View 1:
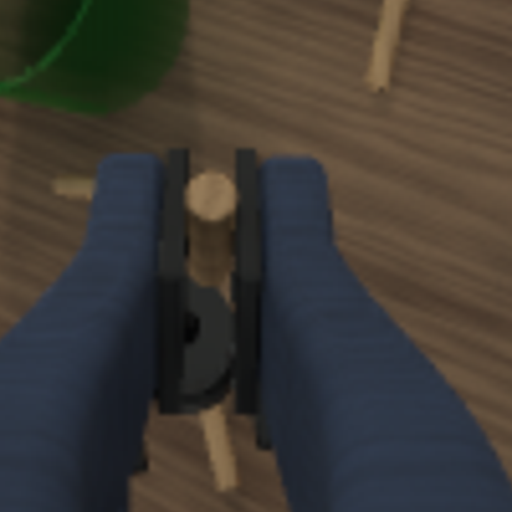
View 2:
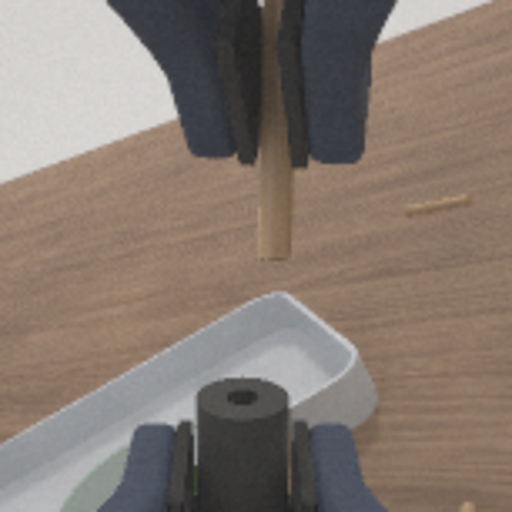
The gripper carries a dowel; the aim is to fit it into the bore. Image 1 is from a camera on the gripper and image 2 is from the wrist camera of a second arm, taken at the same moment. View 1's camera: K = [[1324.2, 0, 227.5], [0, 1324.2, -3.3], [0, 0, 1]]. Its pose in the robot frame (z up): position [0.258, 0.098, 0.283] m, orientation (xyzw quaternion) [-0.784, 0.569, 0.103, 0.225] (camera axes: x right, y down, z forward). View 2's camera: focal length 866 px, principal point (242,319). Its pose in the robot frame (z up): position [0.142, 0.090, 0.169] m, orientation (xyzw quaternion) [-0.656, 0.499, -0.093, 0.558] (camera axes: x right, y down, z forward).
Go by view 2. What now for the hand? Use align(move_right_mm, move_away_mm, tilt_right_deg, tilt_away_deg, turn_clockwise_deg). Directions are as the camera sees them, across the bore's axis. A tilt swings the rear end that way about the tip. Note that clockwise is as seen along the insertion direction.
align(-4.8, -3.7, -1, 0, 0)
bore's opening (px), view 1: (181,327)
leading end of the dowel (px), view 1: (210,267)
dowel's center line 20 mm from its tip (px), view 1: (210,235)
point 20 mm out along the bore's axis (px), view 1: (177,305)
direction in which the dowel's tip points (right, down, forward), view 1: [-0.02, 0.37, 0.93]
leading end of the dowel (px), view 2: (274,256)
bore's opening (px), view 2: (242,397)
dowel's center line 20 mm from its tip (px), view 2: (277,124)
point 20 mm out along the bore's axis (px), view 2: (242,278)
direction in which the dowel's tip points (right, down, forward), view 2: [-0.01, 0.93, 0.37]
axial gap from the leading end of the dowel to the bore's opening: 22.4 mm
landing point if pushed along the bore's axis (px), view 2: (272,387)
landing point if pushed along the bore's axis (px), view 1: (211,295)
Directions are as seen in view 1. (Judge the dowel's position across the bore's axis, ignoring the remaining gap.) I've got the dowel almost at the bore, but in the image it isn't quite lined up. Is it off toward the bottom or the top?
top
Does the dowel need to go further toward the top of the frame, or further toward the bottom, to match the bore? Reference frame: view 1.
Further toward the bottom
